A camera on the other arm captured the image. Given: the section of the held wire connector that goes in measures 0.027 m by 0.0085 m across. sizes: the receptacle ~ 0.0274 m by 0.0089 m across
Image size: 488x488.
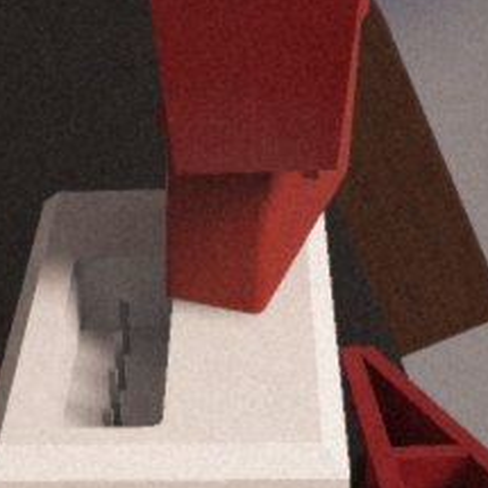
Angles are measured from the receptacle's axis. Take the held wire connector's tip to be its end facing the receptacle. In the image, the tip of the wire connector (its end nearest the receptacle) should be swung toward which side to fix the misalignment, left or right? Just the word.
right
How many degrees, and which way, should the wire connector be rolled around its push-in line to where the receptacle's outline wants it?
18° counterclockwise.
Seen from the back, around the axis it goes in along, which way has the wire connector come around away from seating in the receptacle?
Clockwise
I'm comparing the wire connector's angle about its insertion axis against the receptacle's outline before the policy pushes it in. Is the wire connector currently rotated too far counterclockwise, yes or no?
No.
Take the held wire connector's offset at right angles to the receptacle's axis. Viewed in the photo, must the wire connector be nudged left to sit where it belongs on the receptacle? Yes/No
Yes
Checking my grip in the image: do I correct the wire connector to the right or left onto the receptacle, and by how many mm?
Left, 12.5 mm
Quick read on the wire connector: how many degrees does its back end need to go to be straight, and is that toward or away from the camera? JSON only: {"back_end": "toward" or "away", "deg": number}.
{"back_end": "away", "deg": 4}
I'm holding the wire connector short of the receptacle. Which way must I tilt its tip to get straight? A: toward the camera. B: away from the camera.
A
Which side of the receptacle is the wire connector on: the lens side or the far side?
the far side
